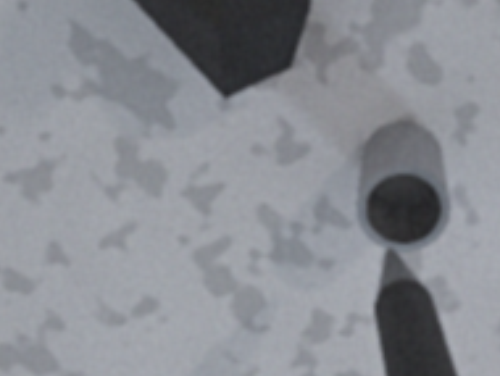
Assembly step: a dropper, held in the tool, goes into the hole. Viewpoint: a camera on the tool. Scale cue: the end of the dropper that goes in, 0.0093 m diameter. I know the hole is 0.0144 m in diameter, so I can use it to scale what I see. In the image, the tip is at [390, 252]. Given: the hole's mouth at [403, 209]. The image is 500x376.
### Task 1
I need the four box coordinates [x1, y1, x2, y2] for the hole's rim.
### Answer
[365, 173, 441, 244]

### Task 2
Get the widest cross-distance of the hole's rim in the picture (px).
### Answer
77

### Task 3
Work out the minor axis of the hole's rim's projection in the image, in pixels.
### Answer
70

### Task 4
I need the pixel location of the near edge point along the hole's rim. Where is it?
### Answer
[403, 173]

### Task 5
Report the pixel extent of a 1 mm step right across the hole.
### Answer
5.3

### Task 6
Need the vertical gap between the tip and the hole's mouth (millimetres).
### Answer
6.9

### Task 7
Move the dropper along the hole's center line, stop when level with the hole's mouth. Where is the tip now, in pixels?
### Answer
[390, 237]

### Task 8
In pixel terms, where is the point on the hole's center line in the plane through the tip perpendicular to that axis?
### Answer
[403, 223]

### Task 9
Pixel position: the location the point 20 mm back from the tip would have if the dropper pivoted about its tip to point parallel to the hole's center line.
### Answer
[389, 303]

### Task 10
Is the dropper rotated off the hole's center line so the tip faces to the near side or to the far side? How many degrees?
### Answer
0°

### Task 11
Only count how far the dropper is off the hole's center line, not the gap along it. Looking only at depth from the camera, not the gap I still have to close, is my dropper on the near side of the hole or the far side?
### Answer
It's on the far side.

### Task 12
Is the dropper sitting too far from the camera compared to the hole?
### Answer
Yes

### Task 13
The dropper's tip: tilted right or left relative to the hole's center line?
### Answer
Left
